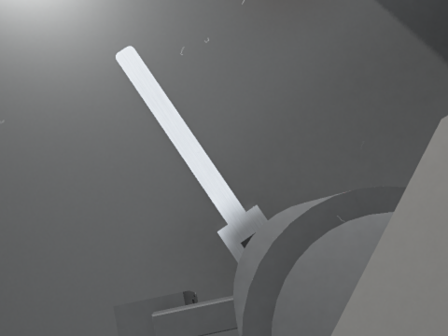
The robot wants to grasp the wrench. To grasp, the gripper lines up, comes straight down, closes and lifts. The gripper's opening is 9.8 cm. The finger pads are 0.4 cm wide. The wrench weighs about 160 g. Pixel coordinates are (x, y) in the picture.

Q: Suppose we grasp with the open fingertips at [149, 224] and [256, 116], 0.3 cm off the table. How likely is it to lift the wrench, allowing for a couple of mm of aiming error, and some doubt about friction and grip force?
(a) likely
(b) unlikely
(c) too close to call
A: a
